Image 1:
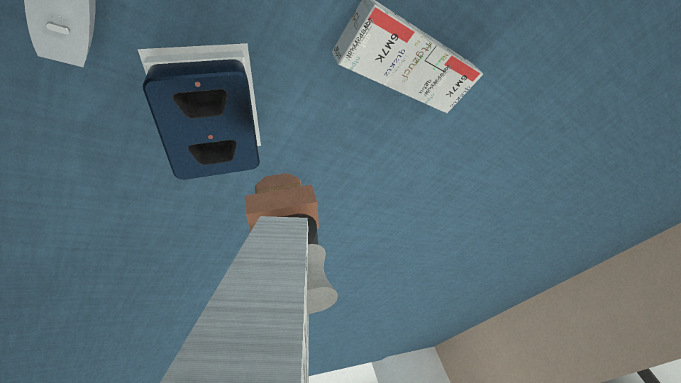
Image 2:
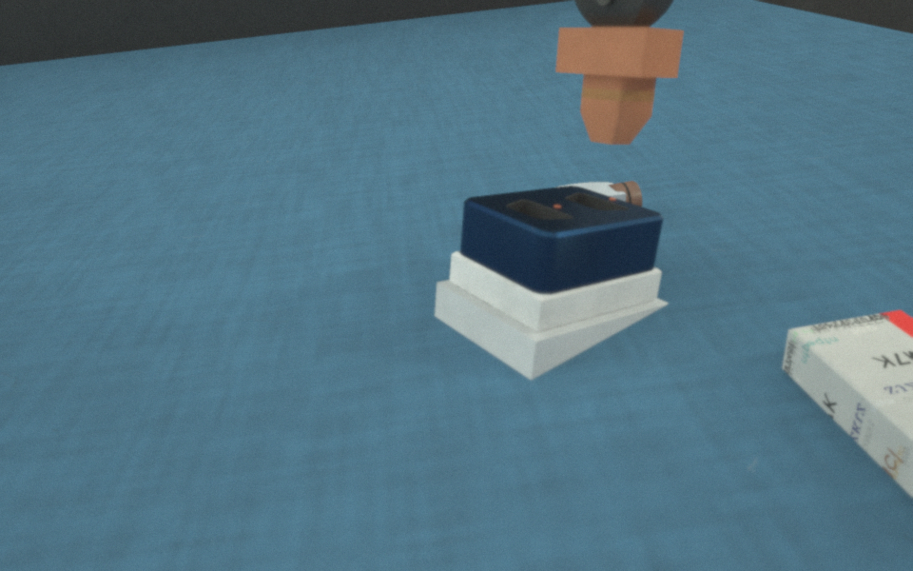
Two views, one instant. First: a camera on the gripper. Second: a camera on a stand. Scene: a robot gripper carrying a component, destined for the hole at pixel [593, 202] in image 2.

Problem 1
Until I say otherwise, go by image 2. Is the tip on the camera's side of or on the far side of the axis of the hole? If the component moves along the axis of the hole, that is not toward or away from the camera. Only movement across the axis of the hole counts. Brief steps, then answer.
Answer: Image 2: tip at x=607, y=142, hole at x=593, y=202
Image 1: tip at x=277, y=179, hole at x=202, y=104
Let g be the gap along the axis, d the offset away from image 2's camera, and s the offset to the right in image 2
s ≈ 1.3 mm
In image 2 it looks 15.1 mm out along the axis: 0.97 g + 0.24 d = 15.1
In image 1 it looks 30.6 mm across the axis (right is positive): -0.81 d + 0.59 s = 30.6
Solving: g = 24.7 mm, d = -36.8 mm
So: Camera's side

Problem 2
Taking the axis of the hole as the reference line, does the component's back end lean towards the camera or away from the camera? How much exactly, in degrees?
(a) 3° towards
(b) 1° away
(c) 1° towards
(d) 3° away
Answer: d

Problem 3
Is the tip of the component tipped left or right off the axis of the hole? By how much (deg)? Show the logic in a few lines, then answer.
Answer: Tip at x=607, y=142
30 mm back along its center line: x=621, y=13
If it were straight, that would be at x=627, y=13
The difference has a component of 5.9 px left
At about 4.33 px/mm, that's 5.9 / 4.33 = 1.4 mm
Its back end leans asin(1.4 / 30) = 3° that way, so its tip points right
So: 3° right

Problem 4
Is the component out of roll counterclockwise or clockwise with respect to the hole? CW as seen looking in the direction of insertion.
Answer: Counterclockwise

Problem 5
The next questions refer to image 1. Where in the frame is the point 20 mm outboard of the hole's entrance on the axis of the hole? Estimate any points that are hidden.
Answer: x=202, y=126

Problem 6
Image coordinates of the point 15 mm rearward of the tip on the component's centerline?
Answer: x=280, y=201

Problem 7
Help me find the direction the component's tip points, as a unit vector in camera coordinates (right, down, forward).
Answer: [-0.24, -0.61, 0.76]

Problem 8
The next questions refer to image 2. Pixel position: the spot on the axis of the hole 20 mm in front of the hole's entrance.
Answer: x=603, y=138

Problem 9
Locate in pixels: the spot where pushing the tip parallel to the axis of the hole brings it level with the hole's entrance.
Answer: x=593, y=235

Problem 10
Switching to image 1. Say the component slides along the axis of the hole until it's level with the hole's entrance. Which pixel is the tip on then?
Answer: x=268, y=149
